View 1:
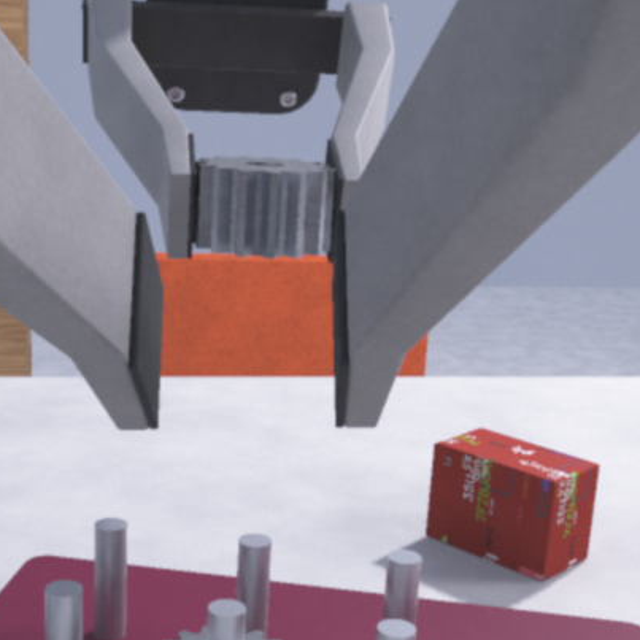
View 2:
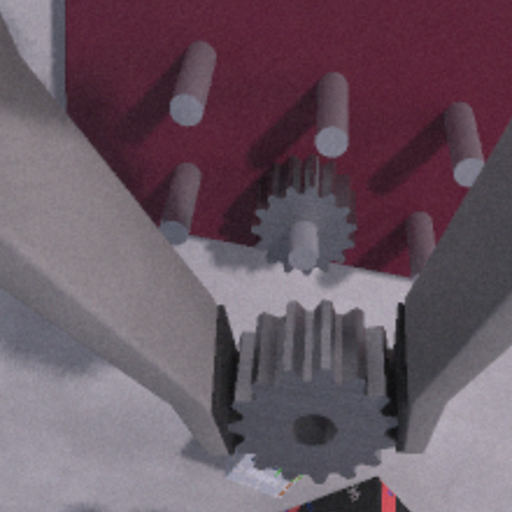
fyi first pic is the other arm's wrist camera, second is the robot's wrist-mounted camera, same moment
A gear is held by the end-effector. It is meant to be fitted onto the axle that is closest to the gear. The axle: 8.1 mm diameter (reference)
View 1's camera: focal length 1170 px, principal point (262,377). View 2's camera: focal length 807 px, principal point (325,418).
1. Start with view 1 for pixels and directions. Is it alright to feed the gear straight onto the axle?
Not yet. Shift the gear 2.0 mm right and 5.8 mm away from the camera. Then push it straight on.
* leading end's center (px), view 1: (260,245)
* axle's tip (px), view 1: (255,540)
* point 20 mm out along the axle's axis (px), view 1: (258,462)
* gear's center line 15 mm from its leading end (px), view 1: (264,177)
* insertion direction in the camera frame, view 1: [-0.05, 0.96, 0.28]
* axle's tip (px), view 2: (331,142)
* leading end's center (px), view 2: (315,361)
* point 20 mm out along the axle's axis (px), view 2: (331,185)
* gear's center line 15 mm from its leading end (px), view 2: (313,418)
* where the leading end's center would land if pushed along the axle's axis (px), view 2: (322,163)
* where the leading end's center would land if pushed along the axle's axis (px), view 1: (246,549)
